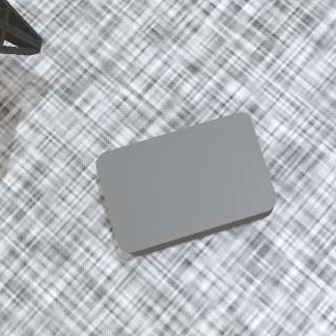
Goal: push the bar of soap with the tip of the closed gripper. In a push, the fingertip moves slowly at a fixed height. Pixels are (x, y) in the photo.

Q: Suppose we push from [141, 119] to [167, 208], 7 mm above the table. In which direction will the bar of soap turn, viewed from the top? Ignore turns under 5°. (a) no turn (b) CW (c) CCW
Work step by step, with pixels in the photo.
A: In the photo, it goes mostly down.
The center of mass is at [187, 185].
The push's line passes left of the center of mass.
Pushing down, left of the center of mass, turns it counterclockwise.
Answer: c
